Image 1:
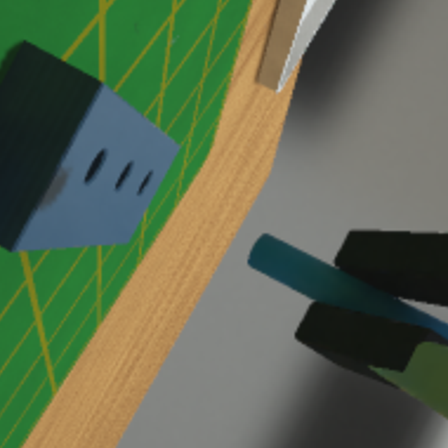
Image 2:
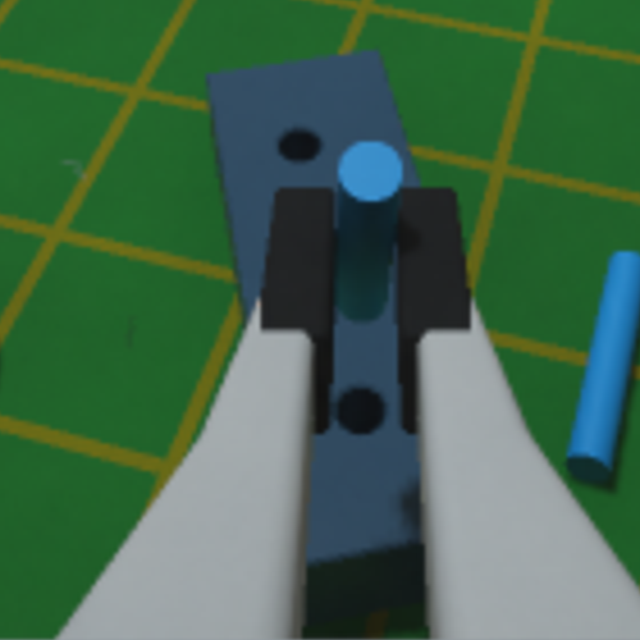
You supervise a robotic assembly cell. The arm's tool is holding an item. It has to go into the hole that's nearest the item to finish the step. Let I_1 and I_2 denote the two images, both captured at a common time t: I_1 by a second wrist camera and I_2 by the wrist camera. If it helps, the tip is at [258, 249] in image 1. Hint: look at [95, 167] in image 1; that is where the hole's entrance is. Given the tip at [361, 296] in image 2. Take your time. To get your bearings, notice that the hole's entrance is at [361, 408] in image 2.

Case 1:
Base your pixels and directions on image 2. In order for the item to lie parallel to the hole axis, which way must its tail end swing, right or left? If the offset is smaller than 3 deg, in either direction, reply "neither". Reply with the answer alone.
neither

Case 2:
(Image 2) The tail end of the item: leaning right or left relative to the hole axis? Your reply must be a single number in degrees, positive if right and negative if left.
1

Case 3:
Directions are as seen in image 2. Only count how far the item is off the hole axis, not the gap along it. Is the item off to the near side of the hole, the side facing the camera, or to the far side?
near

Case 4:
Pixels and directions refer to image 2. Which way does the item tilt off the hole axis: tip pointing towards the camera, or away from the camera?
Away

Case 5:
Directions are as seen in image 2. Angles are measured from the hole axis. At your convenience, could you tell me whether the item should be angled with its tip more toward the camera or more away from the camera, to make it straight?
Toward

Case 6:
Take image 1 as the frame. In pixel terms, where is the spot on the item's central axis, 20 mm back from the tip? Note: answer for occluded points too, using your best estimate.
[369, 307]

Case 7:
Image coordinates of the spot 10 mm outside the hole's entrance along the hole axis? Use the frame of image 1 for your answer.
[144, 194]

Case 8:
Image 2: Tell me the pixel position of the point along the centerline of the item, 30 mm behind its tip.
[369, 193]

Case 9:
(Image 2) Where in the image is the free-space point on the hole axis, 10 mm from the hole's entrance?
[361, 362]

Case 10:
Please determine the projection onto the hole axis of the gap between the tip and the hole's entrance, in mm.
32.2 mm

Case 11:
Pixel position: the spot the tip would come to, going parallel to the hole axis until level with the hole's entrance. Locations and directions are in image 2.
[361, 457]

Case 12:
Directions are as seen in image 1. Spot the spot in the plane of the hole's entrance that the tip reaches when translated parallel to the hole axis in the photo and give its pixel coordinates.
[89, 156]
